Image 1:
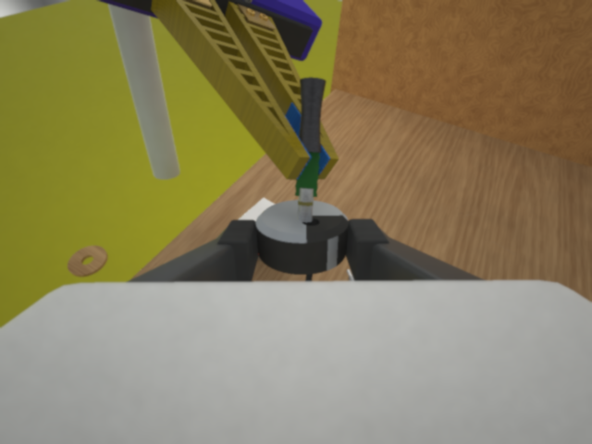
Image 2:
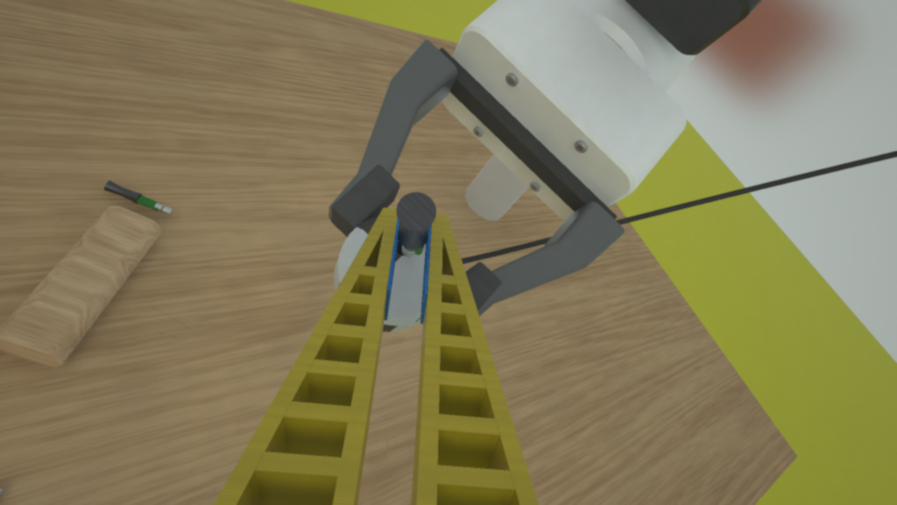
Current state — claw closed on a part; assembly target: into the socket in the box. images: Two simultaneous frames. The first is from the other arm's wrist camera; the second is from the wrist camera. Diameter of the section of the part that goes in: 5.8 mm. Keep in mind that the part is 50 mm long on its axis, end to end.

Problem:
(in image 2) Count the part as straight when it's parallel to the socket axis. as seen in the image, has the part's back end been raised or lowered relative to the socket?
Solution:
it's been lowered.
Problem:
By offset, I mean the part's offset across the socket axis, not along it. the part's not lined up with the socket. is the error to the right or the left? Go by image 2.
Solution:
to the right
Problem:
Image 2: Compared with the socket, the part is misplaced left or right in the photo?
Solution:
Right
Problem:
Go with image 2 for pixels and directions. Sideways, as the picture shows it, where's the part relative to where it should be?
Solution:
Too far right
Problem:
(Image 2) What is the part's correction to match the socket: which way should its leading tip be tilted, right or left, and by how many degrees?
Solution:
Left, 12 degrees
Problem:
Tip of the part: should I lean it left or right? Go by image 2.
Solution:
Left.
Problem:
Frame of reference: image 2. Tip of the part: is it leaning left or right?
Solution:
Right.
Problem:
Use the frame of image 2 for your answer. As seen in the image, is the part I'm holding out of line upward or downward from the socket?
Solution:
downward
